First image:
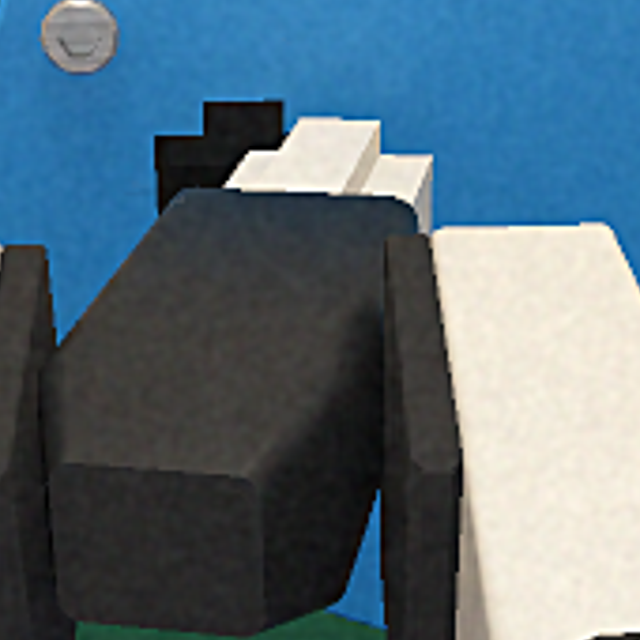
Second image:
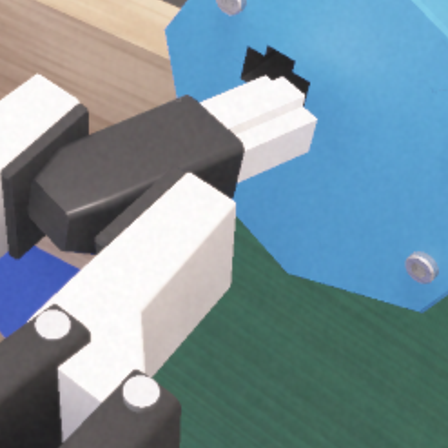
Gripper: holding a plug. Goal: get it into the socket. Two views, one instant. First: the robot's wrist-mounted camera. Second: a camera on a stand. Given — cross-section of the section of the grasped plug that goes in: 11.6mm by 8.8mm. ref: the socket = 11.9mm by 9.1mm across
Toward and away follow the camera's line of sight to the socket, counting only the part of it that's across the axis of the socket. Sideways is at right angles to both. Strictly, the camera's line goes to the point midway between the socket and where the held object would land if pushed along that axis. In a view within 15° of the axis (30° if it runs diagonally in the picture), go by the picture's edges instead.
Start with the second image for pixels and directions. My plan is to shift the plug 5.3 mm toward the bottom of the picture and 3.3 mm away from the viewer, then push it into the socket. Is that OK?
No. That move goes the wrong way. Tilt the plug's rear end 11° toward the bottom of the picture and 6° toward the viewer, pivoting on its leading end. Move the plug 5.3 mm toward the top of the picture and 3.3 mm away from the viewer. Then push it straight in.
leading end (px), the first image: (341, 201)
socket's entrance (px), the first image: (245, 183)
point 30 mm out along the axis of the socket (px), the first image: (240, 368)
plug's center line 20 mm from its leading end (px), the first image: (277, 322)
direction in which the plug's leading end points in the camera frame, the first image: [0.22, -0.41, 0.89]
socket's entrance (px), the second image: (274, 80)
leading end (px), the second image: (288, 112)
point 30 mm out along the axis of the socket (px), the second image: (150, 168)
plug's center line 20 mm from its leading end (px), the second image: (184, 157)
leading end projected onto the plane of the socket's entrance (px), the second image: (307, 98)
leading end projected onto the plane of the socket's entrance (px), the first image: (338, 177)
